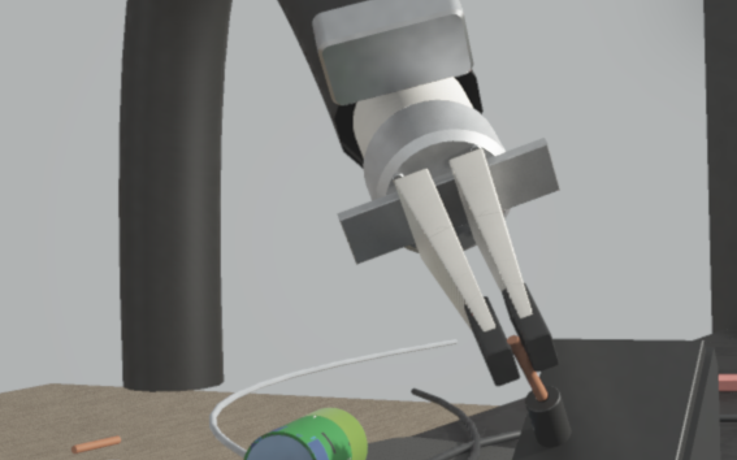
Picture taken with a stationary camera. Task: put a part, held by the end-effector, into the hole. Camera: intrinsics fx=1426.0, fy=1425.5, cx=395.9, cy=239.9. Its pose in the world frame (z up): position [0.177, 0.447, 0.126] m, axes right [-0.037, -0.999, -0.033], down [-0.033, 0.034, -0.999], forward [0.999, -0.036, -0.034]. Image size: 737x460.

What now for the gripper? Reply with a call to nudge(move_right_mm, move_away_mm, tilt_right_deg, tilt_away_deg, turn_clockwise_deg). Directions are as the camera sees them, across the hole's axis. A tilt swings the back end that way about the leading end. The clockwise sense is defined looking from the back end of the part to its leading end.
nudge(0.0, 0.9, 7, 0, 0)

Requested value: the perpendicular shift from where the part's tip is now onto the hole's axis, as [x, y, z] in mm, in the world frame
[0.7, 0.1, 0.5]

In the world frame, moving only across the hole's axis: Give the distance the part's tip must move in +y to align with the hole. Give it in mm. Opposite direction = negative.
0.1

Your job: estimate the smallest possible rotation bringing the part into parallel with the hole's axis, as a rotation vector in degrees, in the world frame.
[6, 1, 4]
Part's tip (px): (541, 396)
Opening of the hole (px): (542, 397)
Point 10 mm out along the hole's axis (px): (536, 378)
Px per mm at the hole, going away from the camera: 1.9
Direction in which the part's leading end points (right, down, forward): [0.40, 0.72, 0.57]
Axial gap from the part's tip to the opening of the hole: 1.5 mm
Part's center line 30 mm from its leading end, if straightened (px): (523, 336)
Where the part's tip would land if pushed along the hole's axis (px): (542, 399)
